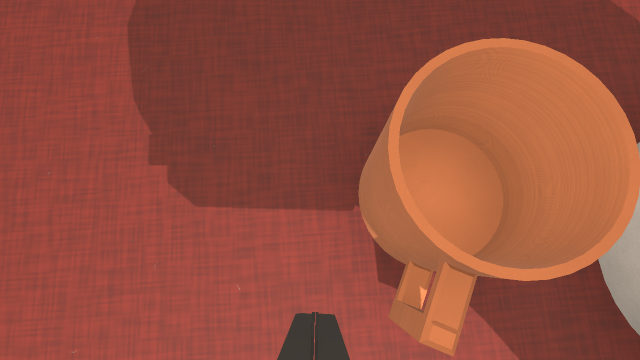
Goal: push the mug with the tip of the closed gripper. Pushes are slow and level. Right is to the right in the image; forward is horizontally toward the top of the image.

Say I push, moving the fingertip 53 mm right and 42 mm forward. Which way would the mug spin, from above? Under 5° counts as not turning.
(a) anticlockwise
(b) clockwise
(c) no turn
c

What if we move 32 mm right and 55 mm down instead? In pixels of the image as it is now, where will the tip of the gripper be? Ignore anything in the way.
(380, 302)

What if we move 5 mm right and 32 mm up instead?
(333, 343)

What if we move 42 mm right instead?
(436, 321)

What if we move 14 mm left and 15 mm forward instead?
(276, 275)

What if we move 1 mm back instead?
(315, 323)

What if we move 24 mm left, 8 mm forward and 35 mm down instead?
(262, 288)
